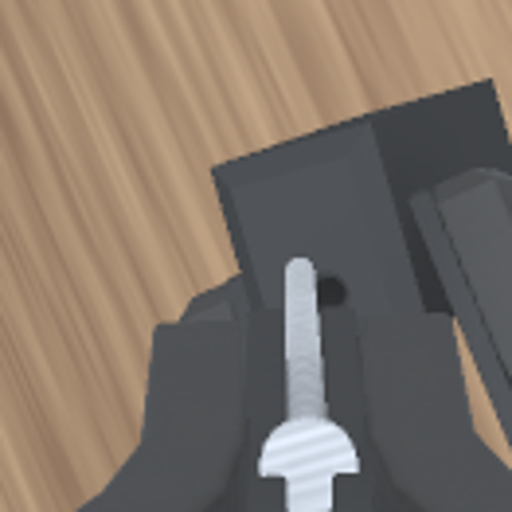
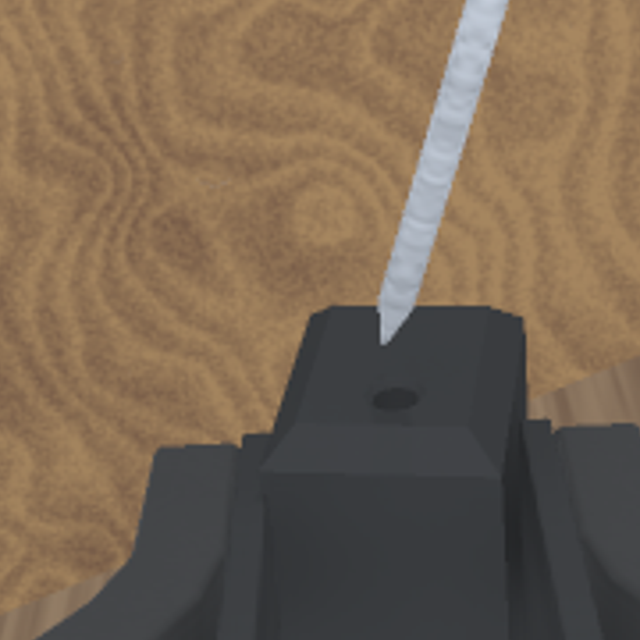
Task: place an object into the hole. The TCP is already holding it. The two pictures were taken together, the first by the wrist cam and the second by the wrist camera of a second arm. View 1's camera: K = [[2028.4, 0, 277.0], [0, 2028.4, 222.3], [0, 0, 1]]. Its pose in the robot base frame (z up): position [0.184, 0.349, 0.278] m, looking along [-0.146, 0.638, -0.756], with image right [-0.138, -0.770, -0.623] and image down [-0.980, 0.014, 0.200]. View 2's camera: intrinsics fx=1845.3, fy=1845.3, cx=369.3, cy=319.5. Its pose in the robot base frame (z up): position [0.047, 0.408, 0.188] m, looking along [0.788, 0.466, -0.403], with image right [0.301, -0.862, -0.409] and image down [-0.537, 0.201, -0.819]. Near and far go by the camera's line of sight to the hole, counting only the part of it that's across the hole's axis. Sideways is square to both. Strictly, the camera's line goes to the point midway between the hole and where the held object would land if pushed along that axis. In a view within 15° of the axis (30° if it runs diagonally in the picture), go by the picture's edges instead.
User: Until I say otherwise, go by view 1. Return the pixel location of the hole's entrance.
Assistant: [327, 294]

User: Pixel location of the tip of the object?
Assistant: [299, 264]

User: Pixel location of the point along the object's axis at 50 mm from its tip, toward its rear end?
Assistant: [304, 377]

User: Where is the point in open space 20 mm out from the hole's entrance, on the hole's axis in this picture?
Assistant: [258, 336]

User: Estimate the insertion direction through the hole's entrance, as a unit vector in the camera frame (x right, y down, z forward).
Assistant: [0.32, -0.15, 0.93]

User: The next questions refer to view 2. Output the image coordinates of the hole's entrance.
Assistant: [394, 392]

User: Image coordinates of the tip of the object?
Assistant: [383, 343]

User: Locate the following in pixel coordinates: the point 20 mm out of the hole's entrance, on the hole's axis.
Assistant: [374, 139]

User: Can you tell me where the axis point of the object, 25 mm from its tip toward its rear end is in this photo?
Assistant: [472, 49]

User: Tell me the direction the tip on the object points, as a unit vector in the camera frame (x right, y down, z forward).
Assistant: [-0.23, 0.77, 0.60]

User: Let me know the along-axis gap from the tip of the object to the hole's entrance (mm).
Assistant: 1.9 mm

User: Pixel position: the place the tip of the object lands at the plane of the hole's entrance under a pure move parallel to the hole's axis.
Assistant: [385, 365]

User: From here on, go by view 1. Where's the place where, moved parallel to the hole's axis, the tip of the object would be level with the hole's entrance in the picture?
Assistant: [305, 261]

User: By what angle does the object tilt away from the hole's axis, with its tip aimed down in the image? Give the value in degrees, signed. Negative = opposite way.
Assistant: -8.7

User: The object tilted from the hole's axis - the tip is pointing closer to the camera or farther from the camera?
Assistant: farther

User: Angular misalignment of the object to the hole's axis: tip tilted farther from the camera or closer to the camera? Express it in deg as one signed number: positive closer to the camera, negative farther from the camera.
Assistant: -16.6
